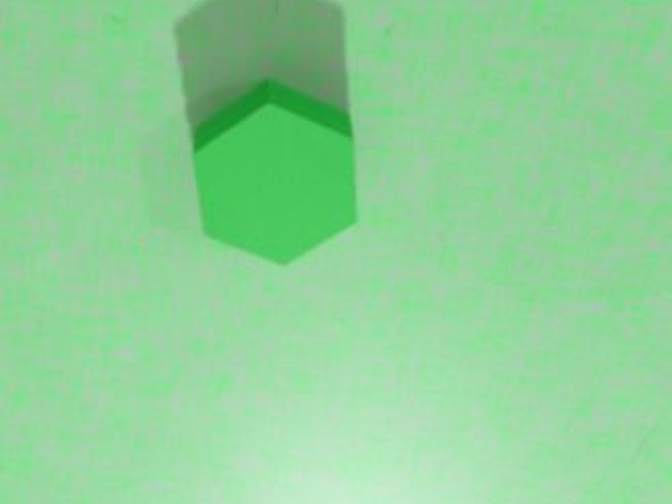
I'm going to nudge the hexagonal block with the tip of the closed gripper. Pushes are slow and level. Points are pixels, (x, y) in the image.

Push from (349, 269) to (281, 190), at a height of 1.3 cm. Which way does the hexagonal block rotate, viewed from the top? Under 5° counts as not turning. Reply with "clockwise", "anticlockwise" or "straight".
straight
